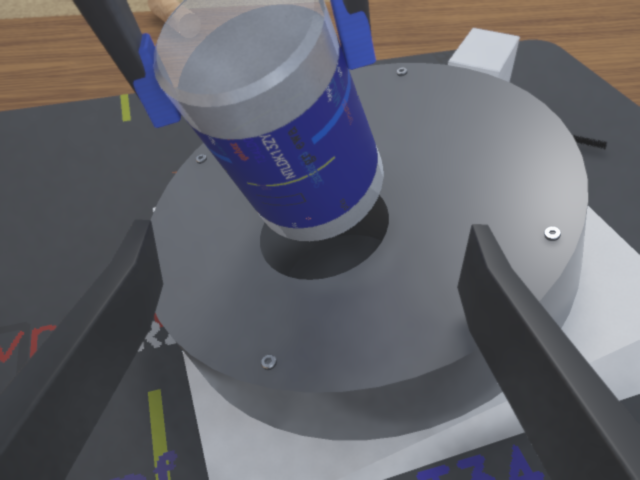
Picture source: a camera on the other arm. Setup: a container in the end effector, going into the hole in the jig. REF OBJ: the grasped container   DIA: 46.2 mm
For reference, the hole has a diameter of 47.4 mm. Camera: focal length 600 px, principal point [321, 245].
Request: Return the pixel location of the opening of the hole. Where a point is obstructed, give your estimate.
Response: [323, 226]

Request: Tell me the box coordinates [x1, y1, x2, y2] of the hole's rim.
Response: [260, 180, 389, 279]

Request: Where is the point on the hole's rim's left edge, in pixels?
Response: [260, 249]

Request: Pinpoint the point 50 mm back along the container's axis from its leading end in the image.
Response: [267, 89]

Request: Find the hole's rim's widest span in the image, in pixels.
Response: 133 px

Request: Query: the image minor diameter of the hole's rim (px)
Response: 93 px

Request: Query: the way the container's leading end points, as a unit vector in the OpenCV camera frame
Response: [0.29, 0.45, 0.85]

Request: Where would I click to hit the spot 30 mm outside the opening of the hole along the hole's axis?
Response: [299, 163]

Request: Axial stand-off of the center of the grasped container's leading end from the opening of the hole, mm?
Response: 12 mm

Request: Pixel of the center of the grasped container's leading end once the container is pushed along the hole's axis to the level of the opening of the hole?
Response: [328, 208]

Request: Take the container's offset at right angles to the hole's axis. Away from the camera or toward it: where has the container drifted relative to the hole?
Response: Away from it

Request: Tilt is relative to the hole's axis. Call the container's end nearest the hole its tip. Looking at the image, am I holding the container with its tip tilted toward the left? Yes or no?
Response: No

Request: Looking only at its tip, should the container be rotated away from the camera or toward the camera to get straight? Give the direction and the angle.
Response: Toward the camera, 13°

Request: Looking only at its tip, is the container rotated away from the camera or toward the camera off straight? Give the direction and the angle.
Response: Away from the camera, 13°

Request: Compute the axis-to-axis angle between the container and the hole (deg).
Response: 14 deg
